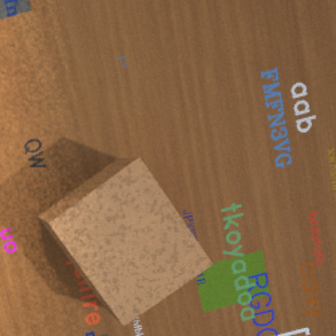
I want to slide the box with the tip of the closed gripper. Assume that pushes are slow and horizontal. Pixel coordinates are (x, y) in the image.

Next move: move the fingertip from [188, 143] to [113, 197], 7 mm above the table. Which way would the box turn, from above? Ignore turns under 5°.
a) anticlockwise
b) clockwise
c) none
a
